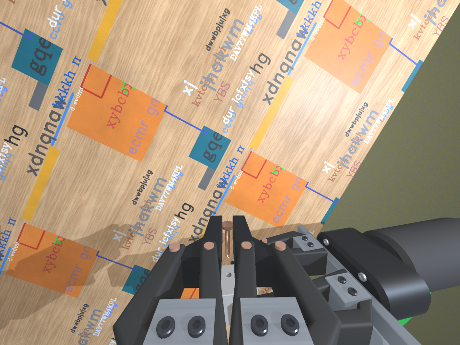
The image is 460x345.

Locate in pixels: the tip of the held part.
[227, 256]
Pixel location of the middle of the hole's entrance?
[228, 274]
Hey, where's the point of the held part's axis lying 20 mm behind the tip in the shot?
[227, 228]
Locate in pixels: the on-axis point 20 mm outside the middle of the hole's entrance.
[228, 249]
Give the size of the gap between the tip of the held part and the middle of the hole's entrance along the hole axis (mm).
18.1 mm
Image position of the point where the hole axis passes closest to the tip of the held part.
[228, 252]
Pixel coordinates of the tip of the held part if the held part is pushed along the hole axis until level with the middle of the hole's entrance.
[227, 279]
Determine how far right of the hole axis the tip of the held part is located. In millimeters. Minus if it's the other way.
-0.5
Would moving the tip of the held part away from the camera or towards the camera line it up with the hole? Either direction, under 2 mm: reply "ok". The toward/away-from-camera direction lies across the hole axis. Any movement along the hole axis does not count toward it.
Away
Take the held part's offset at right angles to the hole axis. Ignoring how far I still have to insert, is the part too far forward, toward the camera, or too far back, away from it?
It's too far forward.
